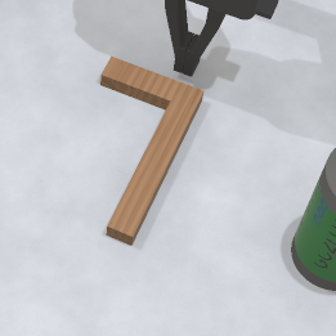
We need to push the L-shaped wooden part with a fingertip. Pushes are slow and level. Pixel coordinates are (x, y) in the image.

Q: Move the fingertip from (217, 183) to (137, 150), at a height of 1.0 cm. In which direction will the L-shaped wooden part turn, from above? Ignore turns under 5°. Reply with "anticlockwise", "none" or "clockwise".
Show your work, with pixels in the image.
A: In the image, it goes mostly left.
The center of mass is at (151, 136).
The push's line passes below the center of mass.
Pushing left, below the center of mass, turns it clockwise.
Answer: clockwise
